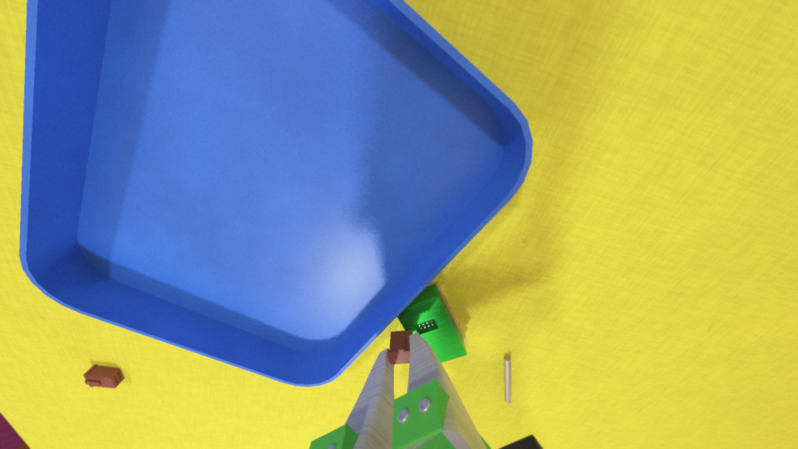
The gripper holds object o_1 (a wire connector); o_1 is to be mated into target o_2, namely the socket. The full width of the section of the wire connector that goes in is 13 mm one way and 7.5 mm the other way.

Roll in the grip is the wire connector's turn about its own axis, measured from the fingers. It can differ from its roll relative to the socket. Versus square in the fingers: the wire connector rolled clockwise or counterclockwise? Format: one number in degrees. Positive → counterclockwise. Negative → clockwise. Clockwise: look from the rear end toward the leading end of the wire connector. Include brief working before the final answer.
Across its leading end, its midline runs from (391, 336) to (413, 334)
Square in the fingers, that would run from (393, 340) to (411, 330)
So it's rolled about 28° clockwise
So: -28
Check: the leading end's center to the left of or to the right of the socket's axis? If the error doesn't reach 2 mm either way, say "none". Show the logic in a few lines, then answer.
Leading end at (402, 335), socket at (426, 327)
Gap along the axis ≈ 3.1 mm
Pushed straight in, it lands at (402, 331)
Its miss has a component of 24.0 px left
Scale that way ≈ 1.66 px/mm
Offset = 24.0 / 1.66 = 14.5 mm
So: Left
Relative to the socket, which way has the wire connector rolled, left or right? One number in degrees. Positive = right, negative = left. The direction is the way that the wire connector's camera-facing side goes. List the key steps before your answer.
Across its leading end, its midline runs from (391, 336) to (413, 334)
Matched to the socket, that would run from (392, 339) to (412, 331)
So it's rolled about 19° right
So: 19
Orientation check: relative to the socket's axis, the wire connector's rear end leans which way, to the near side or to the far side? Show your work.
Leading end at (402, 335)
10 mm back along its center line: (402, 348)
If it were straight, that would be at (401, 349)
The difference has a component of 1.2 px to the near side
At about 1.34 px/mm, that's 1.2 / 1.34 = 0.9 mm
Its rear end leans asin(0.9 / 10) = 5° that way, so its leading end points to the far side
So: Near side
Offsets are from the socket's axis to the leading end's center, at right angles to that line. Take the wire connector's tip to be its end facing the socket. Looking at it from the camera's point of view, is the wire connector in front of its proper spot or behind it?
behind
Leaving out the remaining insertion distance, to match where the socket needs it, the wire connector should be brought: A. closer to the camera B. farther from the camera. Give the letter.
A
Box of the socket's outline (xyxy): [413, 318, 438, 335]
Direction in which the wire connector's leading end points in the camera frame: [0.02, -0.29, 0.96]
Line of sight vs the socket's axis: 44°
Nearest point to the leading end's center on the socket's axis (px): (426, 331)
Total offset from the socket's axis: 14.8 mm
